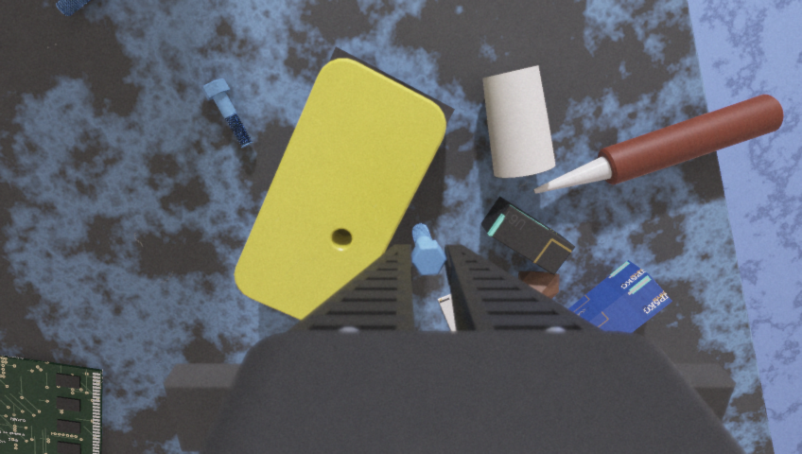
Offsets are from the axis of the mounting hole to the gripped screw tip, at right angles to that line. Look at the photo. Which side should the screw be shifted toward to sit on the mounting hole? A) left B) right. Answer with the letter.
A

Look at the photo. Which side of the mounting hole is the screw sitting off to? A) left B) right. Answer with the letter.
B

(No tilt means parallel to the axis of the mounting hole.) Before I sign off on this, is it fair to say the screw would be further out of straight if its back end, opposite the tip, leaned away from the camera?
Yes

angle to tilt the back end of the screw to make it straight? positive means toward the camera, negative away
+2°

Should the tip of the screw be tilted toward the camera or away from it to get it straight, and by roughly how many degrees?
Away from the camera, 2°

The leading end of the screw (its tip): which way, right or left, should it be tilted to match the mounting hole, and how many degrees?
Right, 2°

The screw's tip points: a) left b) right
a

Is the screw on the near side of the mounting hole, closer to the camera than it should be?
Yes

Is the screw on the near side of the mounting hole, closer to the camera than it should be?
Yes
